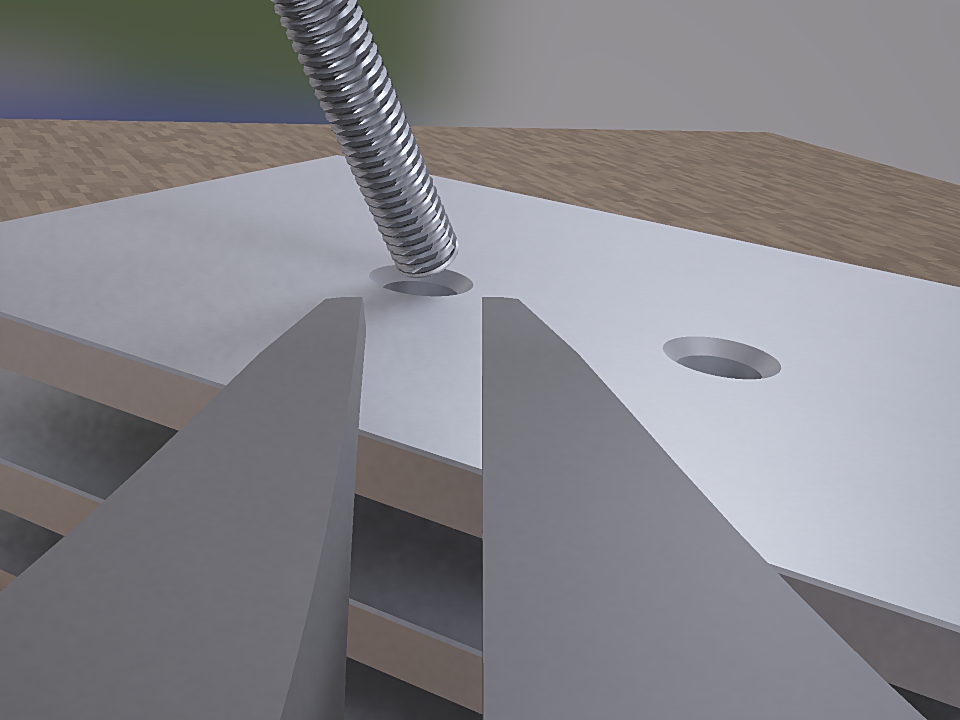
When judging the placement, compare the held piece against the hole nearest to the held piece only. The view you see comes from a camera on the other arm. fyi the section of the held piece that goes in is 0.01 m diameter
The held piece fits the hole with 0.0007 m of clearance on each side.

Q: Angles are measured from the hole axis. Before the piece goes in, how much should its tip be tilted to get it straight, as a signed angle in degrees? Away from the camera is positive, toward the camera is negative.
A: -24°

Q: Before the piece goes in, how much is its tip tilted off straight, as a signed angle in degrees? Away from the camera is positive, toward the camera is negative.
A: +24°

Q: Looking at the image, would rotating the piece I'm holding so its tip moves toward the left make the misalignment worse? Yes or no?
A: No

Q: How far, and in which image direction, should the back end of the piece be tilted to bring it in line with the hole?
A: 23° to the right

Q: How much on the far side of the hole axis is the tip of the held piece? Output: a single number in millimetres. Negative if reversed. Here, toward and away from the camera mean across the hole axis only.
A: +0.1
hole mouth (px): (421, 279)
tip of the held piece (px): (428, 257)
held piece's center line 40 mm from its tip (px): (320, 14)
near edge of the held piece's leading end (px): (432, 277)
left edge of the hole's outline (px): (382, 276)
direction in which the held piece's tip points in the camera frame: [0.30, 0.68, 0.67]
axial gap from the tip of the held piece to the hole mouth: 3.5 mm
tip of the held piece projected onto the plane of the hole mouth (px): (426, 280)
